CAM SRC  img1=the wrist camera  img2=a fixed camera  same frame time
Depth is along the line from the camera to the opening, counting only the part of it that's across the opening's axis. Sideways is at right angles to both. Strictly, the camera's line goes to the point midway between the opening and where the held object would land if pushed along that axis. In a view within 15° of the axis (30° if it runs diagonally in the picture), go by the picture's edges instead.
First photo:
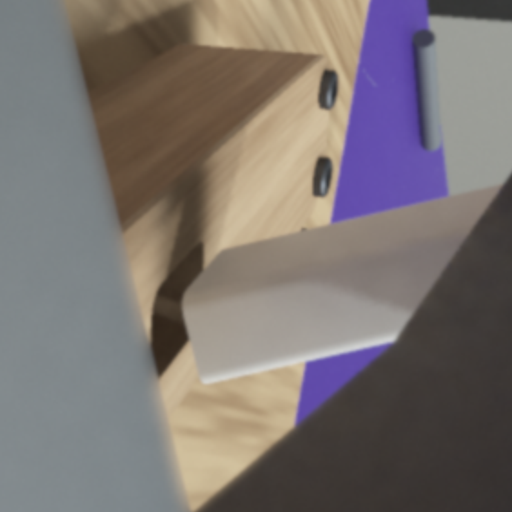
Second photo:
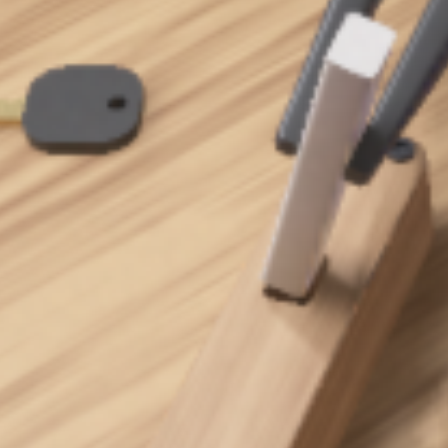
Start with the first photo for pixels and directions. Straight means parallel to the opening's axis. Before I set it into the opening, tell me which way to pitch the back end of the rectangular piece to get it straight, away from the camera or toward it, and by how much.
Away from the camera by 8°
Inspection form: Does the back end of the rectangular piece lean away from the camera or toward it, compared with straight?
The back end leans 8° toward the camera.
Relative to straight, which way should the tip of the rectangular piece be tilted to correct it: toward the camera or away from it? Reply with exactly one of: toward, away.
toward
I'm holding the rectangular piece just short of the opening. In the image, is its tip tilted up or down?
Down
